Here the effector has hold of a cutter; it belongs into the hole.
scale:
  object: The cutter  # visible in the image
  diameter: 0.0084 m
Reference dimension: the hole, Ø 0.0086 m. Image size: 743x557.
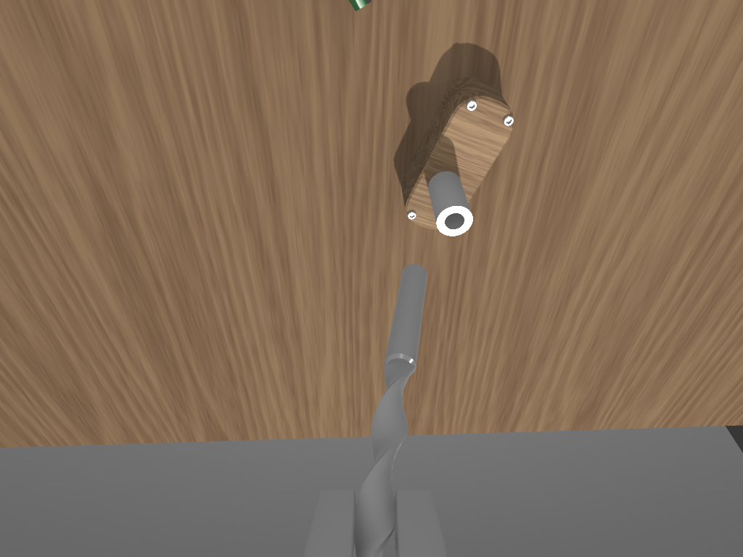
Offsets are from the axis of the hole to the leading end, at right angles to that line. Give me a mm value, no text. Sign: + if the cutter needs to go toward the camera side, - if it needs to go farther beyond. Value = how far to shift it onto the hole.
-20.5

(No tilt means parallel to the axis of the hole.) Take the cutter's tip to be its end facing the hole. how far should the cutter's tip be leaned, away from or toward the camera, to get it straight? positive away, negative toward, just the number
-10°

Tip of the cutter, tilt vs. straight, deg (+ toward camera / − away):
-10°

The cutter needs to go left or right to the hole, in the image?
Right

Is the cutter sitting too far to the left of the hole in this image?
Yes

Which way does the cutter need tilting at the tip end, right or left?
Left

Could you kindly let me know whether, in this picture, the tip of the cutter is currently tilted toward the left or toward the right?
The tip is tilted toward the right.
